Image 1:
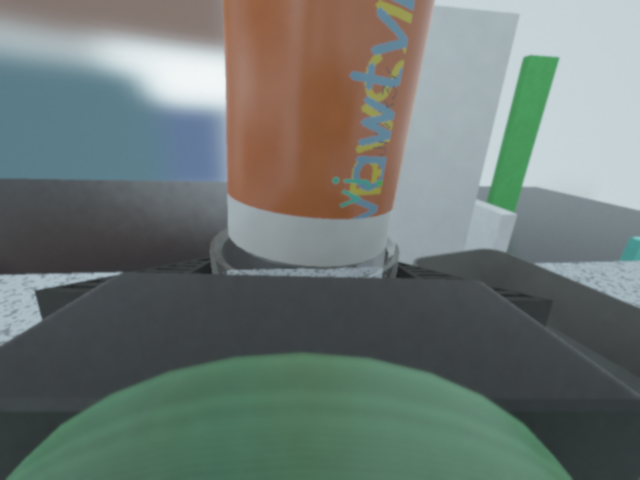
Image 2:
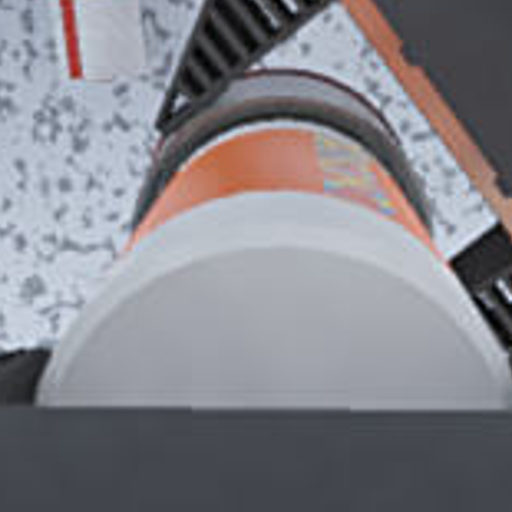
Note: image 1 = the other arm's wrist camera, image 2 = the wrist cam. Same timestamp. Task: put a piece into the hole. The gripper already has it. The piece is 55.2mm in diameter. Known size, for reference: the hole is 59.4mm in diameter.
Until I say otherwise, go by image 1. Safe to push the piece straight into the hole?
No. Swing the piece's tail end 3.2° left, pivoting on its leading end. Then slide it straight in.
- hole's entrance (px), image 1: [306, 239]
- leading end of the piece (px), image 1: [308, 235]
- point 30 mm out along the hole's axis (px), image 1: [308, 154]
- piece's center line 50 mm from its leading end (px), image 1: [322, 79]
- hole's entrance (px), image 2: [283, 250]
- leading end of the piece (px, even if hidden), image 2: [283, 249]
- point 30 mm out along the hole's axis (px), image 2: [286, 296]
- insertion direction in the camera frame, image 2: [-0.06, -0.34, 0.94]
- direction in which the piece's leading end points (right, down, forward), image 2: [-0.04, -0.29, 0.96]
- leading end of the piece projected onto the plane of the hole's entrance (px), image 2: [283, 247]
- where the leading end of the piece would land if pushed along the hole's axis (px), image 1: [307, 239]
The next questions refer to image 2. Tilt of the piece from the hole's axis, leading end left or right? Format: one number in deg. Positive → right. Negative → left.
1.1
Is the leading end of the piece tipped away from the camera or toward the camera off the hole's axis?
away
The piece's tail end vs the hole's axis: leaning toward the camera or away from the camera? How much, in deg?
toward, 3.1°
